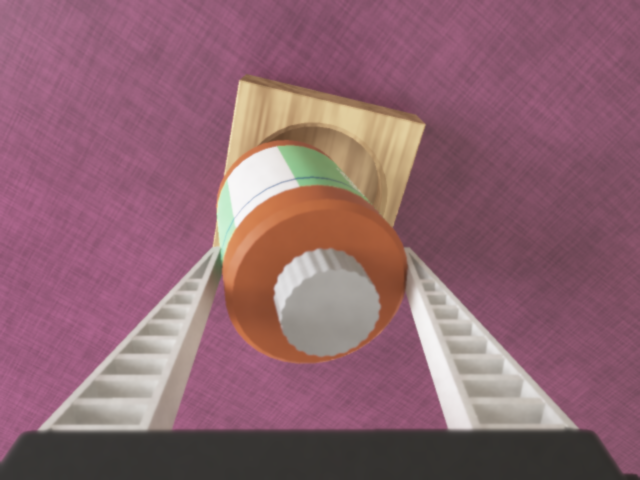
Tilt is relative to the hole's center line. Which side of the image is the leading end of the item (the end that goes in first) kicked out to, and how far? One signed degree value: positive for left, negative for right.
12°
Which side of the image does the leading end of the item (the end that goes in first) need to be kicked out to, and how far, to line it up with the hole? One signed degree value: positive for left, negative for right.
-12°
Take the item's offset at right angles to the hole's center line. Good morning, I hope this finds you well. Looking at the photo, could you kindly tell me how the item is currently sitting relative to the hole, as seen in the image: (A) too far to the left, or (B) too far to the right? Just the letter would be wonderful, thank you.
A
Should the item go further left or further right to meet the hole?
right
